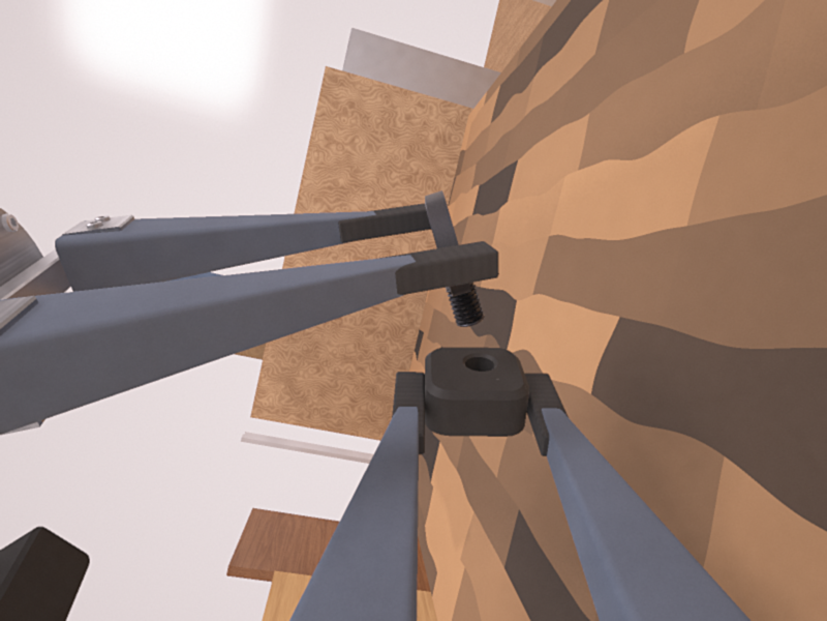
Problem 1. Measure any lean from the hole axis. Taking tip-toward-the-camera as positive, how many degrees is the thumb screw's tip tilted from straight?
4 degrees
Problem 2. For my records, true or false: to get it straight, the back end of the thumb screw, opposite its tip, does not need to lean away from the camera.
True
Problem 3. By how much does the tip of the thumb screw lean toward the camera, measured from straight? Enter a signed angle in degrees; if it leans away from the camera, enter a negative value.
4°
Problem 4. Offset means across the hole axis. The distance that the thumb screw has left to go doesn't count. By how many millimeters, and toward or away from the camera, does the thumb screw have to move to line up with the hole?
1.9 mm away from the camera.
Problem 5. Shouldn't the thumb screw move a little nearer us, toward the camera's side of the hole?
No
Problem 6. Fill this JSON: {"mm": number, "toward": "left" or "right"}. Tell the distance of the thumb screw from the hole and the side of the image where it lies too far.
{"mm": 4.1, "toward": "left"}
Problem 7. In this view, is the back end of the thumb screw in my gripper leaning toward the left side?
Yes
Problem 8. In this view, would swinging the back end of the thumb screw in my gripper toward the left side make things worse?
Yes
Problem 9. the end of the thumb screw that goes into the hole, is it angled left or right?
right
